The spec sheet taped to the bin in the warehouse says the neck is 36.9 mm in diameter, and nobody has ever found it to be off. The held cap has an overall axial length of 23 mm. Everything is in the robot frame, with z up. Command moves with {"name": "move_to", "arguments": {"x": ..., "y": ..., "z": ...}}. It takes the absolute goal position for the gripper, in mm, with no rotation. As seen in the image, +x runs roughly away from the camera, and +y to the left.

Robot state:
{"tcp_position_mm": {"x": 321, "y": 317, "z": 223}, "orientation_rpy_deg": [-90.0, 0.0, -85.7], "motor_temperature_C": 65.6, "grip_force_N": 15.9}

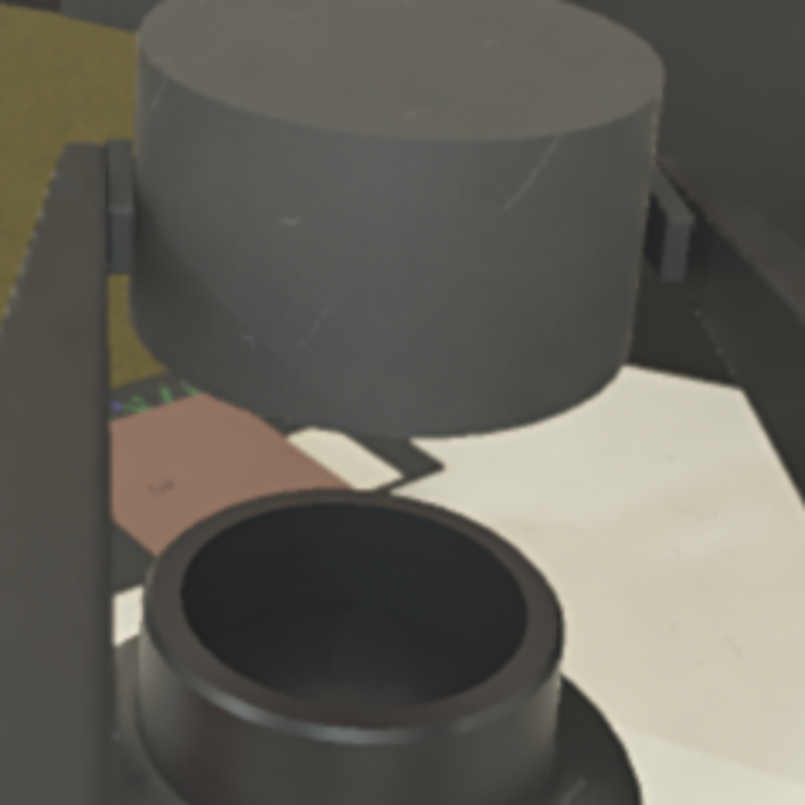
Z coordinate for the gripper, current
223
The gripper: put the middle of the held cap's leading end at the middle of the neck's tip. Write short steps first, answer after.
Now at {"x": 321, "y": 317, "z": 223}
Move by {"x": 0, "y": 0, "z": -27}
x: 321 + 0 = 321
y: 317 + 0 = 317
z: 223 - 27 = 196
=> {"name": "move_to", "arguments": {"x": 321, "y": 317, "z": 196}}
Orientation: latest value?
[-90.0, 0.0, -85.7]
